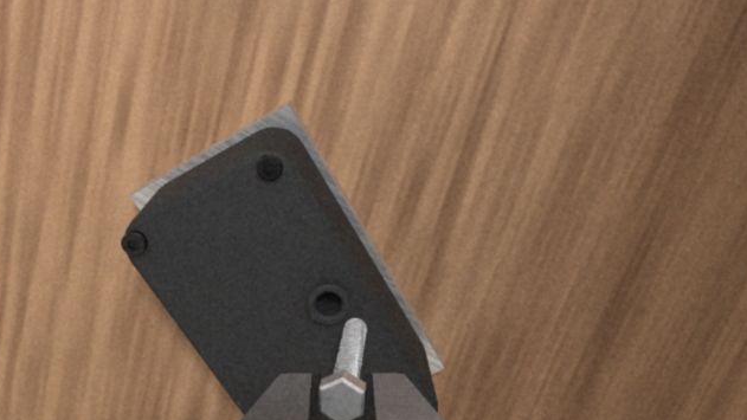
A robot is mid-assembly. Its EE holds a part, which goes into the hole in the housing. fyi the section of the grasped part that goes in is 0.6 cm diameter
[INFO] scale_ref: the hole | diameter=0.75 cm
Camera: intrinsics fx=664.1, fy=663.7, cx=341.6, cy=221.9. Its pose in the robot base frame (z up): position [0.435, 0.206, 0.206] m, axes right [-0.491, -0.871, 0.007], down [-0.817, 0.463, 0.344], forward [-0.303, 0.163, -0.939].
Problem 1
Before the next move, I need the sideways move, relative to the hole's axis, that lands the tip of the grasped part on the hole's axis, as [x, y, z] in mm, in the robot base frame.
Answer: [5.8, 4.9, 0.0]

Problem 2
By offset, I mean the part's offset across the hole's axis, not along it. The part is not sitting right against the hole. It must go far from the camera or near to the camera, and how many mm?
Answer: Near to the camera, by 2.7 mm.

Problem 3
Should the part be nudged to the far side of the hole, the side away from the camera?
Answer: No

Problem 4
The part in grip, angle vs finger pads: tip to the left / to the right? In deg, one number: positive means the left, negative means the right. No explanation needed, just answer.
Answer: -5

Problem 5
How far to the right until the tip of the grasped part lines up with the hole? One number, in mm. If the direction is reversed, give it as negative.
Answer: -7.1

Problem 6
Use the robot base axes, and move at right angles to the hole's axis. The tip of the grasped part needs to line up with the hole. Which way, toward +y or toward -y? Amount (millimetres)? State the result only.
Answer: +y, 4.9 mm

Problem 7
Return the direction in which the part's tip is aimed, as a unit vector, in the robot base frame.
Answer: [-0.15, -0.03, -0.99]

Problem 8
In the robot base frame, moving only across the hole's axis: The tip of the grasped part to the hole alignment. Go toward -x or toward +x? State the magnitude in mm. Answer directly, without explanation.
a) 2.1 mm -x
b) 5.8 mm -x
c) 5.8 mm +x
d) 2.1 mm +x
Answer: c

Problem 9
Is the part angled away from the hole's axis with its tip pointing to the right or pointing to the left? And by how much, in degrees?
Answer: right, 6°

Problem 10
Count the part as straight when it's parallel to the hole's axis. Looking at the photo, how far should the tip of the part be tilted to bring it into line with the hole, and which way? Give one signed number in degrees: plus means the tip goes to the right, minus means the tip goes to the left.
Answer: -6°

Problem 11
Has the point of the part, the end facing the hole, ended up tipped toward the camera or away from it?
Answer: Away from it

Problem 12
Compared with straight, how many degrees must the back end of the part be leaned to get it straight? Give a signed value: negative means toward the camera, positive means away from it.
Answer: +7°

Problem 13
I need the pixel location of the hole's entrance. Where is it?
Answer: (328, 305)

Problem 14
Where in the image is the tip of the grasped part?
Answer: (355, 328)

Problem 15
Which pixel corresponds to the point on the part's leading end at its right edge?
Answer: (366, 328)

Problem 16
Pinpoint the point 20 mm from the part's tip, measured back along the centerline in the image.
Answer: (349, 361)

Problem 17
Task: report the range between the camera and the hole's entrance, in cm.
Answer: 18.2 cm

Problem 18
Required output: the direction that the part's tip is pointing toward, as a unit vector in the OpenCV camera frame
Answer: [0.10, -0.23, 0.97]

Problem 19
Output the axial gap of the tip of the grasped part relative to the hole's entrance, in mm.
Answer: 7.7 mm

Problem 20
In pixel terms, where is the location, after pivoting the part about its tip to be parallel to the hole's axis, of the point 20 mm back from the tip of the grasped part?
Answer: (357, 370)

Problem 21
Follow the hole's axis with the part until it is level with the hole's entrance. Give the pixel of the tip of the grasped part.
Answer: (354, 314)
